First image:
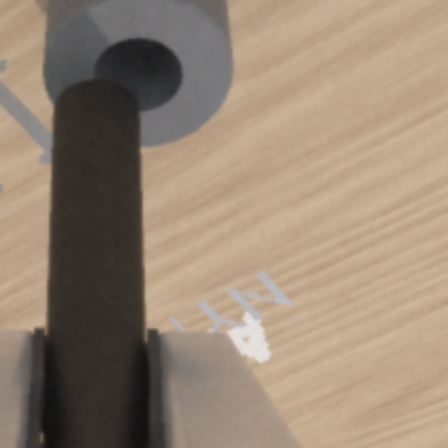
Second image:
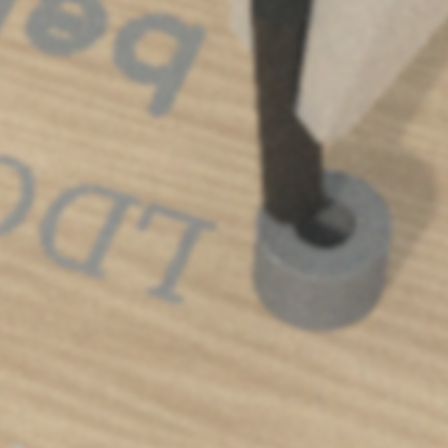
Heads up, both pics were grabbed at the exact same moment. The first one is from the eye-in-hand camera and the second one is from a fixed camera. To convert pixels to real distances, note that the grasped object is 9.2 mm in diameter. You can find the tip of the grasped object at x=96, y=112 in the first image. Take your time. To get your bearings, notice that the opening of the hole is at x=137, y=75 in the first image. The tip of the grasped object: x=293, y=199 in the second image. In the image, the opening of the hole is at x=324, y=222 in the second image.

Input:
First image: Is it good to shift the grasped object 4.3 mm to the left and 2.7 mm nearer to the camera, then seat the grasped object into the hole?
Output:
No. That move goes the wrong way. Swing the grasped object's tail end 6 degrees nearer to the camera, pivoting on its tip. Move the grasped object 4.3 mm to the right and 2.7 mm nearer to the camera. Then push it straight in.
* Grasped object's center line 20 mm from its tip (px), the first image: x=96, y=256
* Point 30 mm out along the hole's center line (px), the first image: x=140, y=275
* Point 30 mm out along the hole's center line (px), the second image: x=336, y=99
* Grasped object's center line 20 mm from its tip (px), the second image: x=289, y=125
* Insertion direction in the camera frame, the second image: [0.02, 0.51, 0.86]
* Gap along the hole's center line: 2.7 mm
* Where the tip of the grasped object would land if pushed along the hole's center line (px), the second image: x=292, y=210
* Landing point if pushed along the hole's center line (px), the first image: x=96, y=97
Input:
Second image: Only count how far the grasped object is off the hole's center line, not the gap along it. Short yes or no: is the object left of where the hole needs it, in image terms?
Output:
Yes
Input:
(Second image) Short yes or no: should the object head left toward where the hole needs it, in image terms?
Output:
No
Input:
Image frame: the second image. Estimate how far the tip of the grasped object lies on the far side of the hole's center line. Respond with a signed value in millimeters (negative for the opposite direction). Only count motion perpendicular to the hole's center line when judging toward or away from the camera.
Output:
1.7
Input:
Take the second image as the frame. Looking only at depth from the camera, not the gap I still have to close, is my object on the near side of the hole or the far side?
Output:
It's on the far side.
